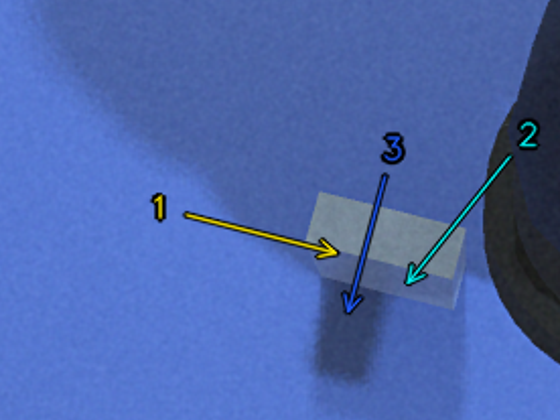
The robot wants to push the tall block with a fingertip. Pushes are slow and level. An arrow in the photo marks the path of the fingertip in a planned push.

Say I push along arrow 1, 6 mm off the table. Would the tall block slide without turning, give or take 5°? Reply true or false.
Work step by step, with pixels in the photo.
The push goes from [186, 214] to [335, 252].
In the photo, it goes mostly right.
The center of mass is at [389, 253]. Projected to the push's height, it's at [392, 267].
The push's line passes through the center of mass.
Pushing right, through the center of mass, slides it with almost no turn.
Answer: true
